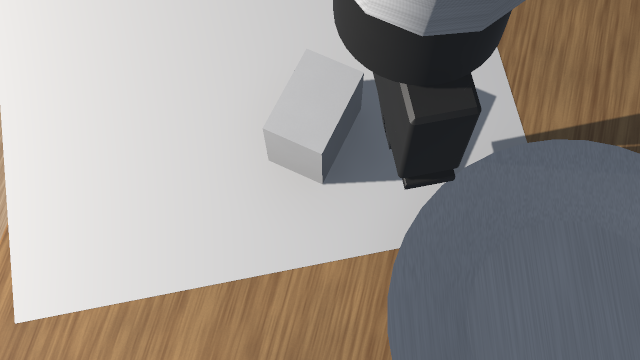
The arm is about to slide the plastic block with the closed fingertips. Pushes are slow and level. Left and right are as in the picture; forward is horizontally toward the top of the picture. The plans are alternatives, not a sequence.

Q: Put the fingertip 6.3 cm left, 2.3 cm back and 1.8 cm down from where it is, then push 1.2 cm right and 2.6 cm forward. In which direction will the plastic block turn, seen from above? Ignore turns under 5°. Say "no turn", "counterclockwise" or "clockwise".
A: no turn

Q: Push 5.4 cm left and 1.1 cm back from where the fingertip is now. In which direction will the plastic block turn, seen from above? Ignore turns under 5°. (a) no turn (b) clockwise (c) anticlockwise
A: b

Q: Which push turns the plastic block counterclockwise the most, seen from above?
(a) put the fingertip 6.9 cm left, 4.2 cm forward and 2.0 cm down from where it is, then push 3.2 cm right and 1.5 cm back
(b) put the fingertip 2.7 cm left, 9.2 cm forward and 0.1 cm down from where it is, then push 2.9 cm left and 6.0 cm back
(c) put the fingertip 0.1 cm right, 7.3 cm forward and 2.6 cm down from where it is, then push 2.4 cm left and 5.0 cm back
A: (b)
